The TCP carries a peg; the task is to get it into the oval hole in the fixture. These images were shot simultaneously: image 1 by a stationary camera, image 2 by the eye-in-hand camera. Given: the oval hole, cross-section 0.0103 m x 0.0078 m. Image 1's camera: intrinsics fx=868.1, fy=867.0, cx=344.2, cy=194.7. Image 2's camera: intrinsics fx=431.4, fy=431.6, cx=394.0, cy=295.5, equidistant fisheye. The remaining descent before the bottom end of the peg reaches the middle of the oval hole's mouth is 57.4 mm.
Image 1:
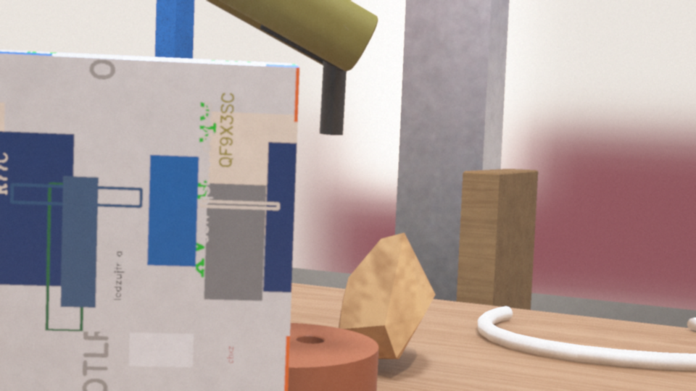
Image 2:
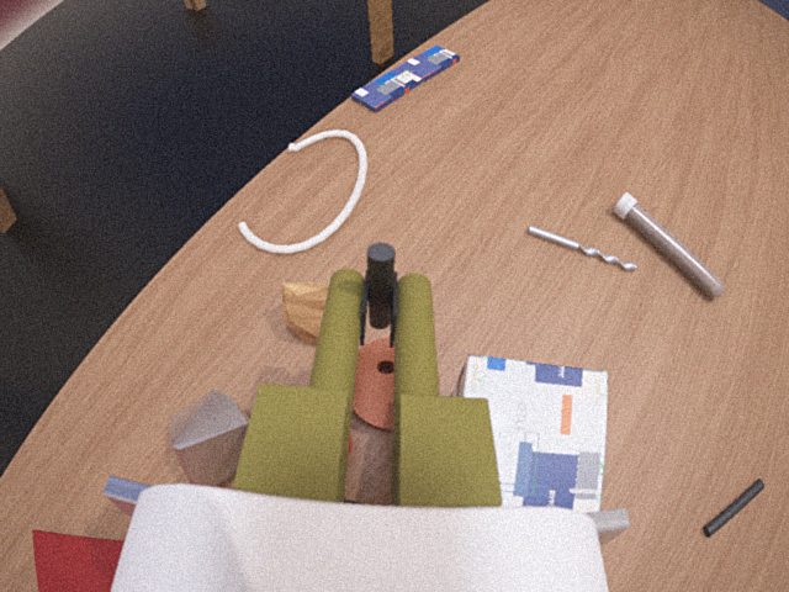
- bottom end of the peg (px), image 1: (331, 134)
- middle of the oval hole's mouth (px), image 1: (310, 339)
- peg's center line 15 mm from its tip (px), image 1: (334, 79)
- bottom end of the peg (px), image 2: (379, 322)
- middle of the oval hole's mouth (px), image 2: (385, 367)
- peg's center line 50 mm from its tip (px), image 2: (380, 265)
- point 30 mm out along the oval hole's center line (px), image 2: (382, 350)
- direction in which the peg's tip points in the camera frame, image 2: [-0.04, 0.43, 0.90]
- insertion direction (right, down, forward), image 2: [0.03, 0.43, 0.90]
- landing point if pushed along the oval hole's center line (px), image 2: (386, 360)
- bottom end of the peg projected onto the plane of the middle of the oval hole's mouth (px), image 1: (323, 339)
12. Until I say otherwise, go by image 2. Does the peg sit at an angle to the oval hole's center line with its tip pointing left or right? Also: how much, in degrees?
left, 4 deg
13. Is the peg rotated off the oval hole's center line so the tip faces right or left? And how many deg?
left, 4 deg
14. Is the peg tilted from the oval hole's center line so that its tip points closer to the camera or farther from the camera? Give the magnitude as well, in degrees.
farther, 1 deg
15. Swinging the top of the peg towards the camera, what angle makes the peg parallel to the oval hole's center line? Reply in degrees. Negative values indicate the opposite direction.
-1
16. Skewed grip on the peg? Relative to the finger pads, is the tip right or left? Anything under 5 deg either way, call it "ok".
ok
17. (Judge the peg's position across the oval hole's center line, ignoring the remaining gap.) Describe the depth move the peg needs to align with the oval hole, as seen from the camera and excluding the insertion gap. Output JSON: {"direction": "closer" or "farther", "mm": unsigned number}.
{"direction": "closer", "mm": 3.6}
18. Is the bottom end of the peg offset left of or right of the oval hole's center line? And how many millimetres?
right, 0.8 mm
